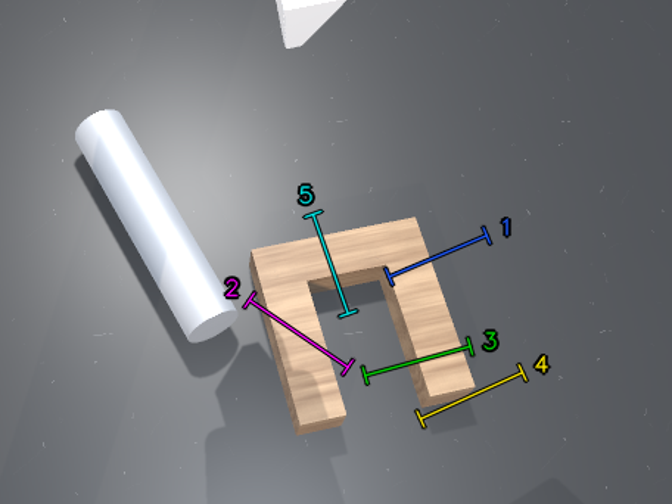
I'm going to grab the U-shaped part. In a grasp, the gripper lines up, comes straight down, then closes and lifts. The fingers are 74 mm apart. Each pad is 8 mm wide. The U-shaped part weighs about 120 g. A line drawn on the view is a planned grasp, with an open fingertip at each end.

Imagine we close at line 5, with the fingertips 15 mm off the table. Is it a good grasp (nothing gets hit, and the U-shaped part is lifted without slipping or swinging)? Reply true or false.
true
